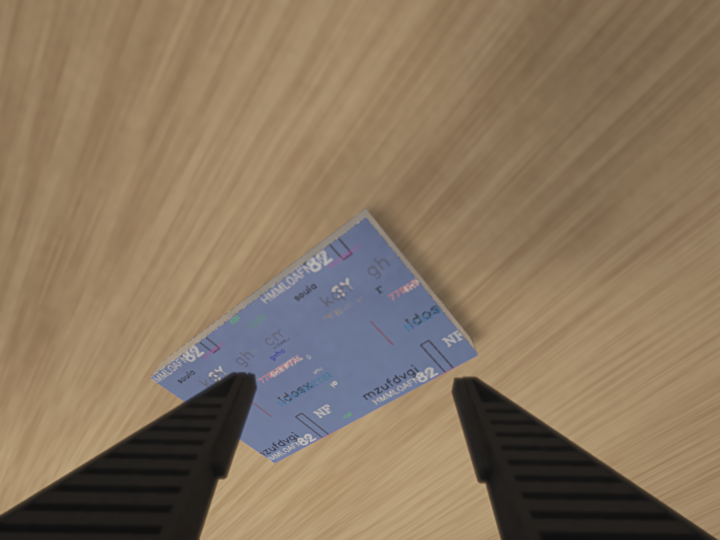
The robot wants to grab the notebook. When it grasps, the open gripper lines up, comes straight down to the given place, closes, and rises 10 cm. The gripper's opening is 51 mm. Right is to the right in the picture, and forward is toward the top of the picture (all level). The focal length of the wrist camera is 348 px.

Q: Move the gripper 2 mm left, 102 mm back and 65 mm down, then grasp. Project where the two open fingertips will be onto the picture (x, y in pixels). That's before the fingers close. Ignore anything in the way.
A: (309, 424) and (399, 426)

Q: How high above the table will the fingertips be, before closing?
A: 3 mm

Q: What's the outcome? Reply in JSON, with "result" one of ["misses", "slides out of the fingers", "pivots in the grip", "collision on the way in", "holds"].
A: {"result": "collision on the way in"}

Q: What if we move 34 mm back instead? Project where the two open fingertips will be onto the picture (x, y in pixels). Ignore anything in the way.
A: (272, 461) and (438, 463)

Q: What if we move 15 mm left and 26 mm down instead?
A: (230, 319) and (386, 323)
